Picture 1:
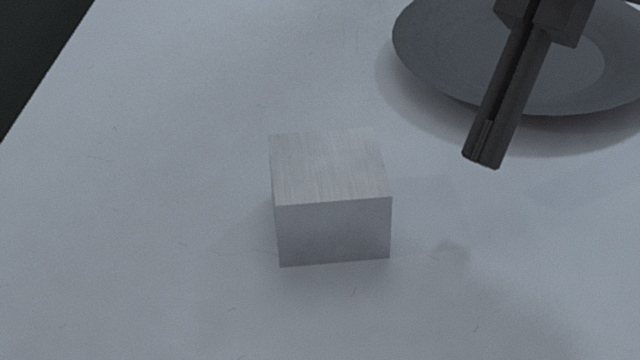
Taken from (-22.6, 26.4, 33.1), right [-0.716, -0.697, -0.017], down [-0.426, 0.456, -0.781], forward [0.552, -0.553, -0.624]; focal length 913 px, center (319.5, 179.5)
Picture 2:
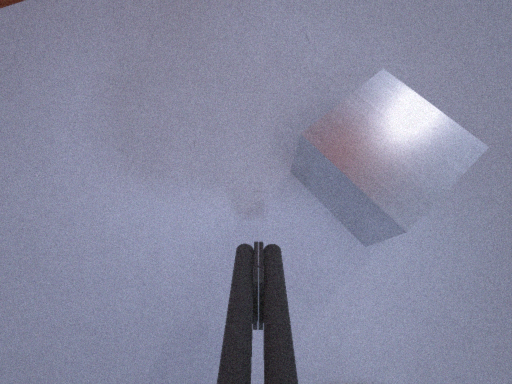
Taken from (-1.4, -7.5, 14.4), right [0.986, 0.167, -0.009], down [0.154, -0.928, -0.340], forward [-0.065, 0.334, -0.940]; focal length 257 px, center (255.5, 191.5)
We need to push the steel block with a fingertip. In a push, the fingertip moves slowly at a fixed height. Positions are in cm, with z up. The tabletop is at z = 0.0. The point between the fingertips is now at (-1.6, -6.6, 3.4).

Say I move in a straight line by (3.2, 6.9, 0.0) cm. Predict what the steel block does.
It slides, and turns clockwise by about 35° (seen from above).

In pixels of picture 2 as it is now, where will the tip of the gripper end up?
(346, 131)

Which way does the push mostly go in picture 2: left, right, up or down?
up
